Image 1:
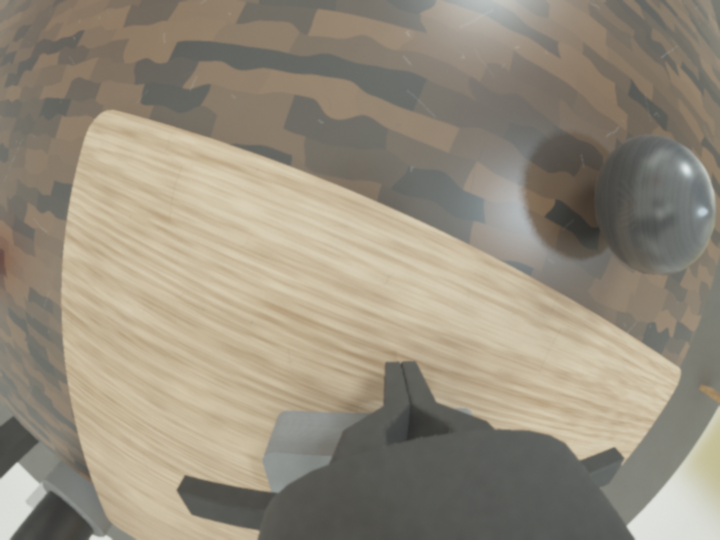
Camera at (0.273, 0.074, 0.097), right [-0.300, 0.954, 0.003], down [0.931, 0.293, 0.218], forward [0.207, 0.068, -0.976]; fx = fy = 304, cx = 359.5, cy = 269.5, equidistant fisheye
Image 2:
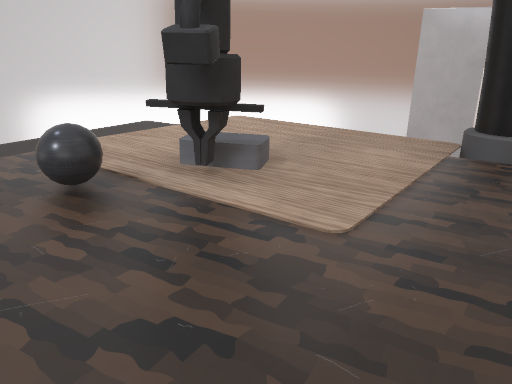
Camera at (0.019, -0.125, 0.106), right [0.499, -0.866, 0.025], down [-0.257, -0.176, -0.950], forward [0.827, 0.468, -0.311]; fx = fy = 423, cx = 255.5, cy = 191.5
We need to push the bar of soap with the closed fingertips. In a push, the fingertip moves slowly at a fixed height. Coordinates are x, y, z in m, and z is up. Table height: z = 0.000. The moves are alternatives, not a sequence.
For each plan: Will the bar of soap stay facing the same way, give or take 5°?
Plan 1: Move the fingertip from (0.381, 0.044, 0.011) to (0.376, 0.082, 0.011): Yes
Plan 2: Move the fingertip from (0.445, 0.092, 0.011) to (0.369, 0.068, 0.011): No
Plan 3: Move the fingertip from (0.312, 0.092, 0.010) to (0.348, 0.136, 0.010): No
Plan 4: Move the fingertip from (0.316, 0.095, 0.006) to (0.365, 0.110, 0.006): Yes
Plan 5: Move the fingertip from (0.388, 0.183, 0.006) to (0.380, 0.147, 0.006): Yes
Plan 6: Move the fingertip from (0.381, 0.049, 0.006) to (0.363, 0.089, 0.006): No
